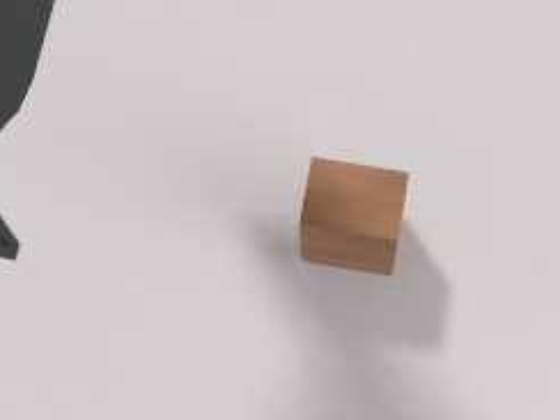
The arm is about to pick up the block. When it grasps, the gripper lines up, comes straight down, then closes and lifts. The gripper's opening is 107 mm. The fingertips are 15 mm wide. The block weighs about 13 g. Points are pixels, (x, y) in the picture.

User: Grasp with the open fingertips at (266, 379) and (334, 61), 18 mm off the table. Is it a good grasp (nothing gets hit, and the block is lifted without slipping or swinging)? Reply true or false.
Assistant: true
